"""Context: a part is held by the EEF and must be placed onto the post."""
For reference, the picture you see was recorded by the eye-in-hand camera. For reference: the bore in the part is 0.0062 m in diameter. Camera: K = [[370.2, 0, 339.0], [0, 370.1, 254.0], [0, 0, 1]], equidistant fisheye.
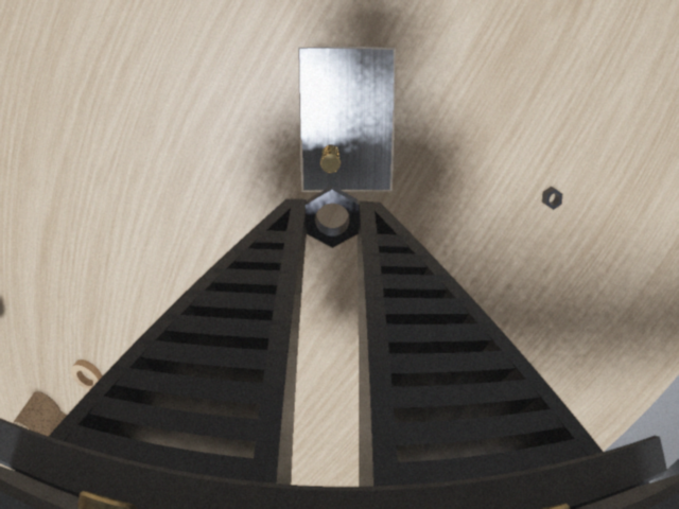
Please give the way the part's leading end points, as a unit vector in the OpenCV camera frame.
[-0.01, -0.36, 0.93]
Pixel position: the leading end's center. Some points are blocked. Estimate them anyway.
(332, 212)
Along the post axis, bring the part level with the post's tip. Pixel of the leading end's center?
(332, 168)
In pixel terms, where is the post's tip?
(330, 163)
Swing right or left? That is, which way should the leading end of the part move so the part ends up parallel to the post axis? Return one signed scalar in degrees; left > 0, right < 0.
+1
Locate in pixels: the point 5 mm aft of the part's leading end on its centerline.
(332, 219)
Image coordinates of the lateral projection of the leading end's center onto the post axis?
(329, 205)
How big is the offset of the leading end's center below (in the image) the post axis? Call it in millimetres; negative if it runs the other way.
+1.5
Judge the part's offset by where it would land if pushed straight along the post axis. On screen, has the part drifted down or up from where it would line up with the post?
Down
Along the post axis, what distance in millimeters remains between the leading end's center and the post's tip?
Unclear when looking along the axis: probably 34 to 46 mm. A look from the side would settle it.
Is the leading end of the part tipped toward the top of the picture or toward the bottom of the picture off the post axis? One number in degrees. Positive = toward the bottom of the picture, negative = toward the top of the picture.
+4
